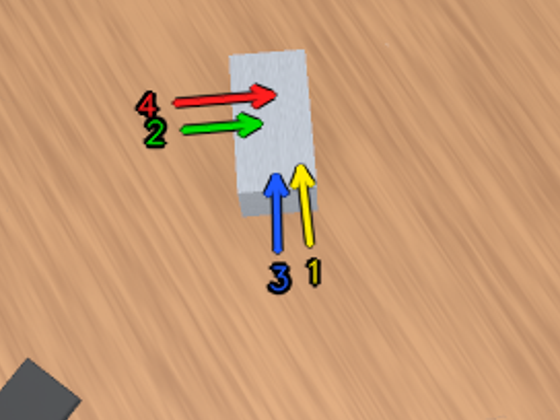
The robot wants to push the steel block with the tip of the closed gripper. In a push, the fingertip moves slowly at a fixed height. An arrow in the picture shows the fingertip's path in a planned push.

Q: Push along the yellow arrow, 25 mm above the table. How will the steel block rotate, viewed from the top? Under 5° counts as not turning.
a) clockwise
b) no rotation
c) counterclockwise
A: c

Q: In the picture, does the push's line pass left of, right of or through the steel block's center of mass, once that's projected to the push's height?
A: Right of it

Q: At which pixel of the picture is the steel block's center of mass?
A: (273, 133)

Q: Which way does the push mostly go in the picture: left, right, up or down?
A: up

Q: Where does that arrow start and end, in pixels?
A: From (309, 243) to (300, 168)
